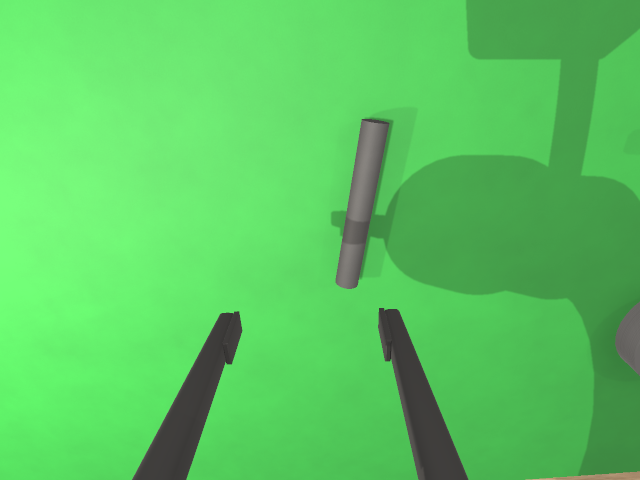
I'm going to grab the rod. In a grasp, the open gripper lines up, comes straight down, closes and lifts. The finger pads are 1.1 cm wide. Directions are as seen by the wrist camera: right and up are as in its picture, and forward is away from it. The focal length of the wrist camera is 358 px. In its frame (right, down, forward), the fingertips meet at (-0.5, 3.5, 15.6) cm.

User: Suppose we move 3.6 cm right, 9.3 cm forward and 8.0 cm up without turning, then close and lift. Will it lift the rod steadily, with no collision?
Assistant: No

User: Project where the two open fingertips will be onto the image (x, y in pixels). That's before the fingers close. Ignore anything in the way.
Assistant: (321, 175) and (407, 172)

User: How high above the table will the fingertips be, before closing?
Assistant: 2.2 cm
